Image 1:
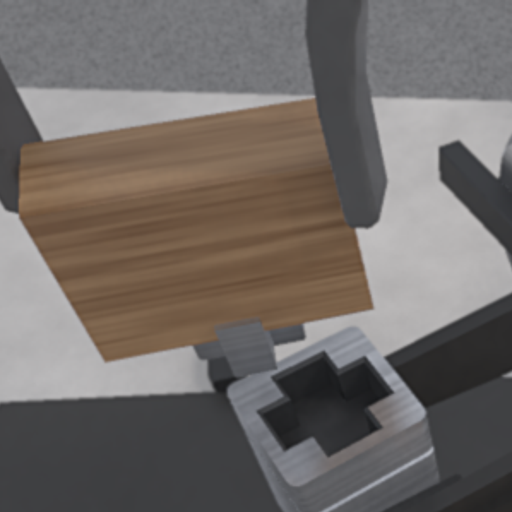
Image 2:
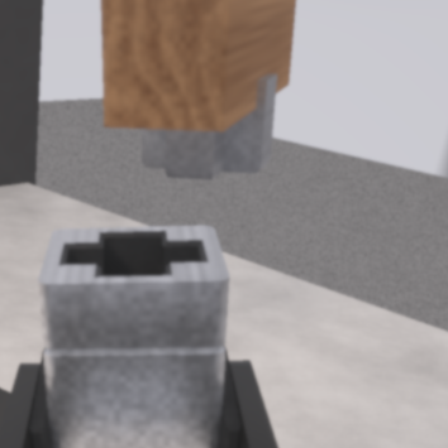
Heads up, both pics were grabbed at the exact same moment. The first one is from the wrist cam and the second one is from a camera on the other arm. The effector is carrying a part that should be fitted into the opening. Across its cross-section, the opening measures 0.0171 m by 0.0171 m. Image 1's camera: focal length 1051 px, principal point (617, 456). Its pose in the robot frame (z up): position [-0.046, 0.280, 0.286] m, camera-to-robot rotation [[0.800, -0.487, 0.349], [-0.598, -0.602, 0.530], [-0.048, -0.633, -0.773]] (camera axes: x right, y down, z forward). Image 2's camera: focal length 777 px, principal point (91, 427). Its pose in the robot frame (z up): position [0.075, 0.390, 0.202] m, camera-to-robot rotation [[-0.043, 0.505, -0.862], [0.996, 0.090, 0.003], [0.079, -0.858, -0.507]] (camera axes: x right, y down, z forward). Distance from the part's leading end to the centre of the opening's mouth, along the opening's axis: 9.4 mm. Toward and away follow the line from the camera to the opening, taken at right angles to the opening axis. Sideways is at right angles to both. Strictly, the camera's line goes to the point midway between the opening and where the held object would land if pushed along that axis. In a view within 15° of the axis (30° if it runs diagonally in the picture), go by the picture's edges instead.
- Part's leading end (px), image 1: (252, 336)
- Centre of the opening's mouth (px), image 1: (325, 401)
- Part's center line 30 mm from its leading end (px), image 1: (186, 172)
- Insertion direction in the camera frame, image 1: [-0.02, 0.56, 0.83]
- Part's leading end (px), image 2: (205, 165)
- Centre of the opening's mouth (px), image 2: (133, 252)
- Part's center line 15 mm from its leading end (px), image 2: (210, 32)
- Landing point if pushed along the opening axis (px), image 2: (203, 239)
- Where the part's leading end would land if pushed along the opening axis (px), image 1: (268, 377)
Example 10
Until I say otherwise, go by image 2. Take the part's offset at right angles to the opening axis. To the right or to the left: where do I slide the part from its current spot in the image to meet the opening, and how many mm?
To the left, 9 mm
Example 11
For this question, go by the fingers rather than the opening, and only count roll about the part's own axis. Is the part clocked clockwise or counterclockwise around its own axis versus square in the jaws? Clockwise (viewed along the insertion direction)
Counterclockwise
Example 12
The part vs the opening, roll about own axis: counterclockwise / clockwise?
Clockwise
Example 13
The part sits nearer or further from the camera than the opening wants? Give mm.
Further, 5 mm.
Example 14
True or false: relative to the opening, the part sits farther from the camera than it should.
True
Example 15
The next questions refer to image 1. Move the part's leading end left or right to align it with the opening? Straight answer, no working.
Right
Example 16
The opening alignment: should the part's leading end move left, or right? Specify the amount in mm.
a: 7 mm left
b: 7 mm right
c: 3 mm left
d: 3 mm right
b
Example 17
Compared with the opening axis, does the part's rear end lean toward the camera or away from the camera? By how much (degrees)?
0°
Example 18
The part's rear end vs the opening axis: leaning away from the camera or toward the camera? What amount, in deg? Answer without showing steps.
0°
